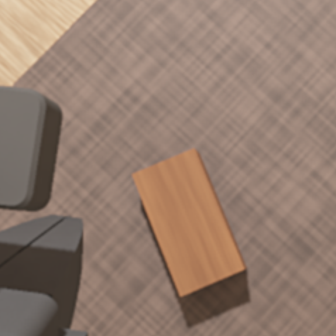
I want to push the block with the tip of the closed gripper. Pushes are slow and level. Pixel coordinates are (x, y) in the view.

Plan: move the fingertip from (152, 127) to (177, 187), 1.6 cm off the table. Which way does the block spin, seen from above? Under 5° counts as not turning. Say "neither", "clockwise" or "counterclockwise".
neither

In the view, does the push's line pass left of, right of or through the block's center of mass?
Through it

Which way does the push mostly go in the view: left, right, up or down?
down
